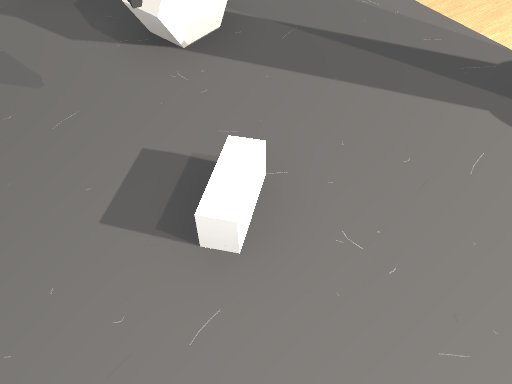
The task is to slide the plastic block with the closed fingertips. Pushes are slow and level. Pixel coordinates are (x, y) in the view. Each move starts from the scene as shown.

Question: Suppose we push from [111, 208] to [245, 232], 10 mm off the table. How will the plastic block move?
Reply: It slides, and turns counterclockwise by about 40° (seen from above).

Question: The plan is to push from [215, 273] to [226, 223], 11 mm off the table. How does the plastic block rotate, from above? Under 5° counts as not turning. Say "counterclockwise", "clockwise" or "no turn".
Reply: no turn

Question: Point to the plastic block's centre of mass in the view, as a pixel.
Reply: [233, 191]
